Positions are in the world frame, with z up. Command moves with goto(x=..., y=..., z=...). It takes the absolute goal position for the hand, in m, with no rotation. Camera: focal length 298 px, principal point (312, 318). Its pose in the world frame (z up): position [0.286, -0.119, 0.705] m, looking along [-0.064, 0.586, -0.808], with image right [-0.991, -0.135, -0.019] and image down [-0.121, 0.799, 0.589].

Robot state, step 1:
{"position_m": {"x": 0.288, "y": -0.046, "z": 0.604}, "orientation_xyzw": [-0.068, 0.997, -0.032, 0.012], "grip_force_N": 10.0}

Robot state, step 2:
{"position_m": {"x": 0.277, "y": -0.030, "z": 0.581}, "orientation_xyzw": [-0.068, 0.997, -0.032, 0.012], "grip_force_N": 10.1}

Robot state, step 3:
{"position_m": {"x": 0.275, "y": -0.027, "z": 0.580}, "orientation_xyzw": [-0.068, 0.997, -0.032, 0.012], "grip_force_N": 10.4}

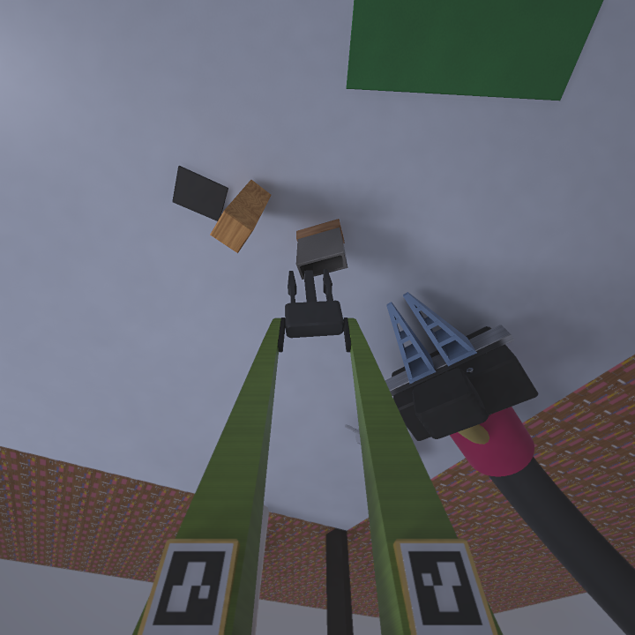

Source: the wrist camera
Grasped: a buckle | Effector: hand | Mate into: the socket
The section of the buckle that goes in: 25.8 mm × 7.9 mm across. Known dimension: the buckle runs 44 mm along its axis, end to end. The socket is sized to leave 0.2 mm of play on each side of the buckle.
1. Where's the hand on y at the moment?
-0.027

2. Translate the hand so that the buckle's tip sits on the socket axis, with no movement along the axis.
goto(x=0.267, y=-0.032, z=0.580)
